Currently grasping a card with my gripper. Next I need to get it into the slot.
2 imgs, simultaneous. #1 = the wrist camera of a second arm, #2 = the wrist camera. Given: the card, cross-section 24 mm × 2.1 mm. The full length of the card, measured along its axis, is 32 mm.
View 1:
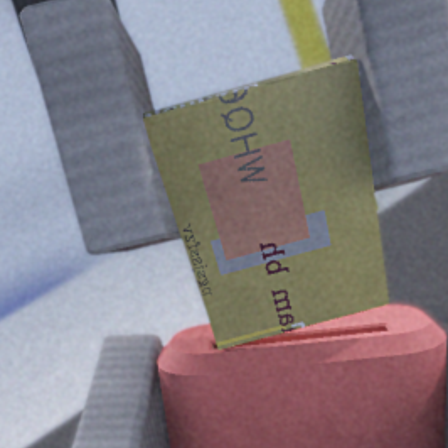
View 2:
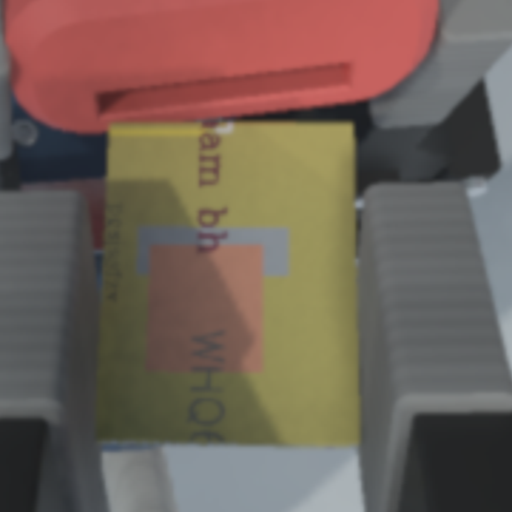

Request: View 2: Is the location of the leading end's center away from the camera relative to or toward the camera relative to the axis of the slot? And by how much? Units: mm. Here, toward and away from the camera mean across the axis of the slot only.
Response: away, 2.6 mm
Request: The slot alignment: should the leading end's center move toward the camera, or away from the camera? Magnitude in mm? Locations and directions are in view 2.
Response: toward, 2.6 mm
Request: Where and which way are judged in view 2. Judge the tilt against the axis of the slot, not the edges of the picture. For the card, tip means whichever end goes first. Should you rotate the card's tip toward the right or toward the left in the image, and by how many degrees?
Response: Toward the left, 11°
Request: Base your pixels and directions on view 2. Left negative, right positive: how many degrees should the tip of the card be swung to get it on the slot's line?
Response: -11°
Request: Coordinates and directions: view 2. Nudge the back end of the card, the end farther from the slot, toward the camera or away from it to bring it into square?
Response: Toward the camera
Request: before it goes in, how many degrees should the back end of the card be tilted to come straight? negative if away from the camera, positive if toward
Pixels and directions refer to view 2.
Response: +16°
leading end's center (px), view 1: (302, 324)
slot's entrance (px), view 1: (300, 335)
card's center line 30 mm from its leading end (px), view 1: (251, 104)
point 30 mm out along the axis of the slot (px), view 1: (283, 108)
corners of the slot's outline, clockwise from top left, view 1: (212, 341), (385, 323), (390, 329), (212, 348)
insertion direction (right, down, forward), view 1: [0.09, 0.93, 0.37]
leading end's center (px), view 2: (230, 126)
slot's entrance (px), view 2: (224, 91)
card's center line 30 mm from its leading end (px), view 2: (226, 422)
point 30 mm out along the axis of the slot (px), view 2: (276, 343)
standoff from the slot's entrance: 2.4 mm
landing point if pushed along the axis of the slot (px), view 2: (227, 109)
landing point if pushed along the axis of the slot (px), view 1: (303, 341)
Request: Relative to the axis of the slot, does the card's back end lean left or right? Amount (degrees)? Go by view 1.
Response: left, 7°
